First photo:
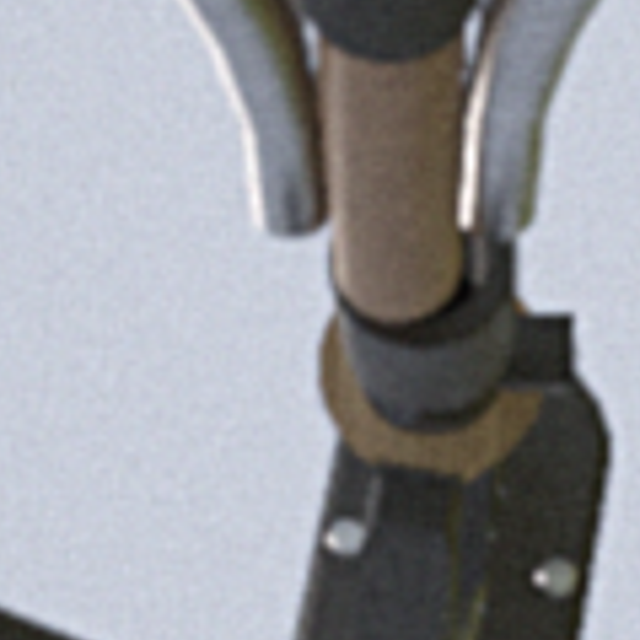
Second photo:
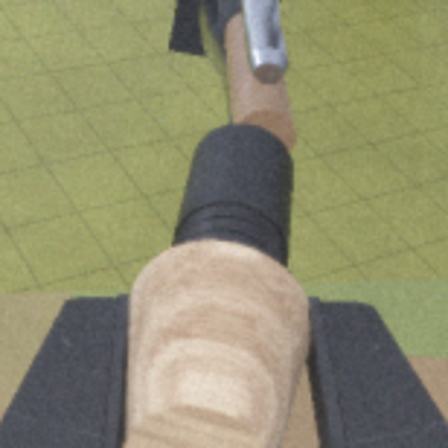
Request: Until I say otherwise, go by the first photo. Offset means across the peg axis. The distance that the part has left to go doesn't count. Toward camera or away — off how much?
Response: 3.5 mm away from the camera.
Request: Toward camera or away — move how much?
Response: 3.5 mm toward the camera.
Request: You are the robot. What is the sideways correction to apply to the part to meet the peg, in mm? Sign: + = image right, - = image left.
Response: -2.0 mm
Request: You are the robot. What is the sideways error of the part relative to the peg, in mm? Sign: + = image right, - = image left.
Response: +2.0 mm
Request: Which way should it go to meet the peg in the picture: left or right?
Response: Left
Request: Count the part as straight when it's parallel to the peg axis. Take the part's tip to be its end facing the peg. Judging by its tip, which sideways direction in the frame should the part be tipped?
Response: Right
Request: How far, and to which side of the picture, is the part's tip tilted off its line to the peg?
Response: 2° to the left
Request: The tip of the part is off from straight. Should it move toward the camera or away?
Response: away
